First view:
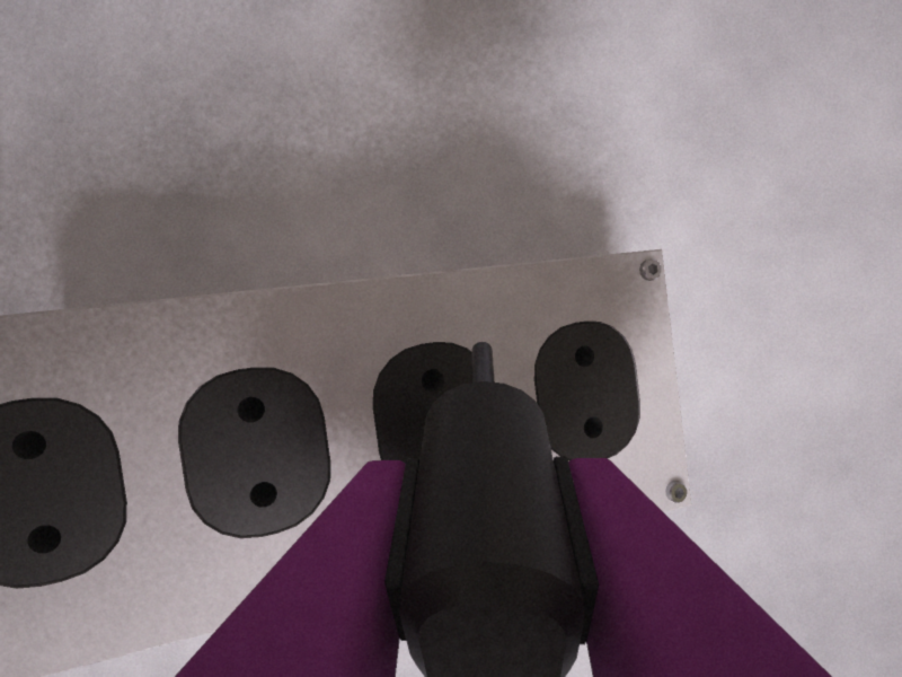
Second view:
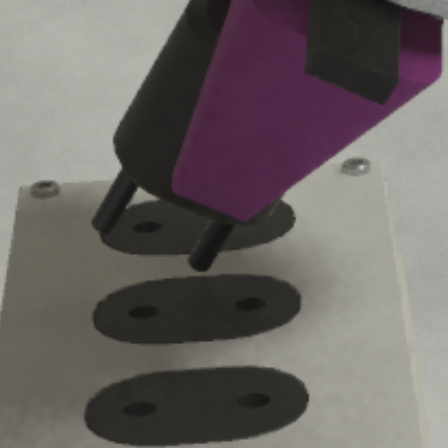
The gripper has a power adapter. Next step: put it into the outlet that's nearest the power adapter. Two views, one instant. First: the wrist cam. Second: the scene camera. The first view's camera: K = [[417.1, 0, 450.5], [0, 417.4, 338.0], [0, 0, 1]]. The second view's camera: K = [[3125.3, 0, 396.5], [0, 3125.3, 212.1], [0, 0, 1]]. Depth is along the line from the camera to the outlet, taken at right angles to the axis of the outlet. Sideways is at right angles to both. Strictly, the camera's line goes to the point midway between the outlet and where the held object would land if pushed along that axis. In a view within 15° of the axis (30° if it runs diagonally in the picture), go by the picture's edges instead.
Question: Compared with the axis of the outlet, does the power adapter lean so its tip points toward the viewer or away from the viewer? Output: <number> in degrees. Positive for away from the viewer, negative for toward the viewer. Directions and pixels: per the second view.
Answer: 21.5
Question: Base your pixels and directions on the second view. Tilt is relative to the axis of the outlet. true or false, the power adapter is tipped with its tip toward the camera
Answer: false
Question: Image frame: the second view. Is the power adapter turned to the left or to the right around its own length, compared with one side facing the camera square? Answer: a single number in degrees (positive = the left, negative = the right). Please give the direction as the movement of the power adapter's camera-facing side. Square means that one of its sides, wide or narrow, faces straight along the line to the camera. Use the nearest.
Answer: -14.7
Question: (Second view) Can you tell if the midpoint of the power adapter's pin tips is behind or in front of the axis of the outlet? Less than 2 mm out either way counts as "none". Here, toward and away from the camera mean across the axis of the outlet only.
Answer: behind
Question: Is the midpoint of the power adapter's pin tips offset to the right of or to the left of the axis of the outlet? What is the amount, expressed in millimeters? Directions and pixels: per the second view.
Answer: left, 7.5 mm
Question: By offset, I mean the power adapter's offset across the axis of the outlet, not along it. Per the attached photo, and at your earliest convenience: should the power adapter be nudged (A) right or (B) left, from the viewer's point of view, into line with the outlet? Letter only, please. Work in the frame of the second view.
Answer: A
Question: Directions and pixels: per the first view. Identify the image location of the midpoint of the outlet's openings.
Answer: (438, 419)
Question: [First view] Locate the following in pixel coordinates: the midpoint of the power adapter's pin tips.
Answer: (483, 384)
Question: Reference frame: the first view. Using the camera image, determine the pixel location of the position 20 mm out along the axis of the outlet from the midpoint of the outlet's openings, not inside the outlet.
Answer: (458, 438)
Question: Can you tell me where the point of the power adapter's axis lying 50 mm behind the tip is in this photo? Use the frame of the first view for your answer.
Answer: (491, 631)
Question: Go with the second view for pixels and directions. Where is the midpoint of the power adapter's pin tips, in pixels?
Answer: (149, 246)
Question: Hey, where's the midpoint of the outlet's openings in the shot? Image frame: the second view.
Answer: (197, 308)
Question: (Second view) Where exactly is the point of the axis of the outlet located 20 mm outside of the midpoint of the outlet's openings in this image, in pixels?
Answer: (188, 204)
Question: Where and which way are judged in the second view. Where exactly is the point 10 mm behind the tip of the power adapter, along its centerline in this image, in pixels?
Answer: (172, 208)
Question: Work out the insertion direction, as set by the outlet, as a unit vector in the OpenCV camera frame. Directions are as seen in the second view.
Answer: [0.06, 0.93, 0.37]
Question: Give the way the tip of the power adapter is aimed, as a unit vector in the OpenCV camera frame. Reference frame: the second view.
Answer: [-0.45, 0.69, 0.57]
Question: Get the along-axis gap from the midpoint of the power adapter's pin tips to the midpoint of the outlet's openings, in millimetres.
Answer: 8.6 mm
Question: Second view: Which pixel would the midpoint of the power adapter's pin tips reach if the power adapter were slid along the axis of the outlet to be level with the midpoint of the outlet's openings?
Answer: (153, 290)
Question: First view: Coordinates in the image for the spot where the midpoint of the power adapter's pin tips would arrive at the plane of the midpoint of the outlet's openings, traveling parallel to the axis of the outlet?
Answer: (472, 380)
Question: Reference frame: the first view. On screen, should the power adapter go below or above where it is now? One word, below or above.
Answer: below
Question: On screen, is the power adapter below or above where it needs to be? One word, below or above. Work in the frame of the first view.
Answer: above
